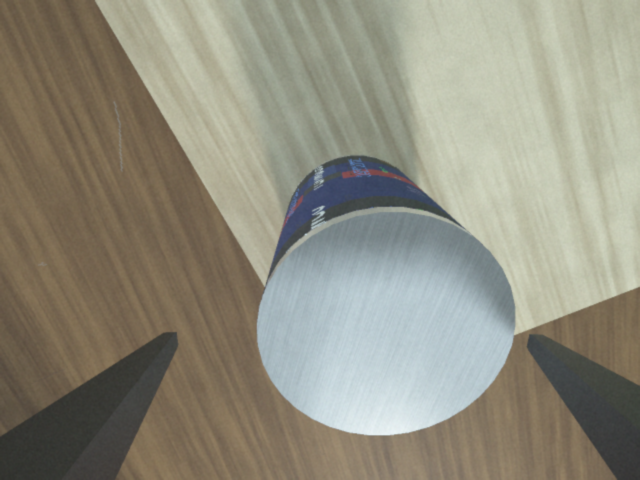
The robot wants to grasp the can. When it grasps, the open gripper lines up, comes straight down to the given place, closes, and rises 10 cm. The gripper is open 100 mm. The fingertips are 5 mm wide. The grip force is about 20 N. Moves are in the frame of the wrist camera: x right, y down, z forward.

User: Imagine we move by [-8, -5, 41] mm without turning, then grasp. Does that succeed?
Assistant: No
